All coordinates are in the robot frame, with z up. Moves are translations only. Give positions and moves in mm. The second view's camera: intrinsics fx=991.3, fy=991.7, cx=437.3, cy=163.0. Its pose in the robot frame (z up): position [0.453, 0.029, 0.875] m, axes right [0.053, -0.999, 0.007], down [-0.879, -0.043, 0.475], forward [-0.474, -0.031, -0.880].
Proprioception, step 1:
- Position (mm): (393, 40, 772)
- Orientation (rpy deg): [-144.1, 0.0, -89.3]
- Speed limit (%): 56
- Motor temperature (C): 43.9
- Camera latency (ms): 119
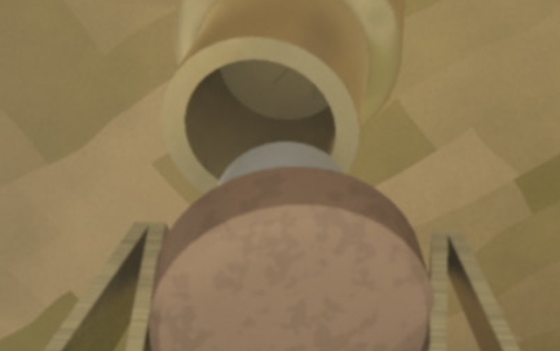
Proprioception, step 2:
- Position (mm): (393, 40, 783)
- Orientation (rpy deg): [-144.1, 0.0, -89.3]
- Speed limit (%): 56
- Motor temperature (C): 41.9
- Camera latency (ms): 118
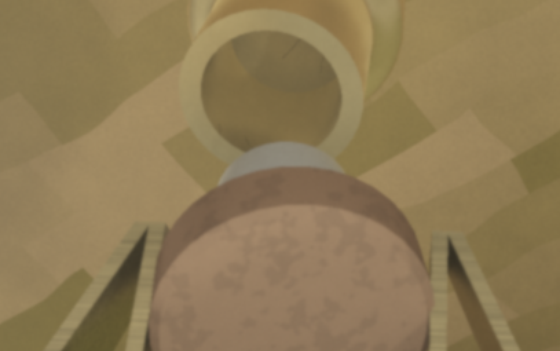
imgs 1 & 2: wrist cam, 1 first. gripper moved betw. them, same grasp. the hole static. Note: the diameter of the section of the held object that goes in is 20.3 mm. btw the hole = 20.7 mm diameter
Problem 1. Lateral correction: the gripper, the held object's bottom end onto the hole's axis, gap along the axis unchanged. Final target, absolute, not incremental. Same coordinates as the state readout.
(394, 46, 783)
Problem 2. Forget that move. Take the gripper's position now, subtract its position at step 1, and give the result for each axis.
(0, 0, 11)
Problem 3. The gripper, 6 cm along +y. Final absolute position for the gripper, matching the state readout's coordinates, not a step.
(393, 100, 783)
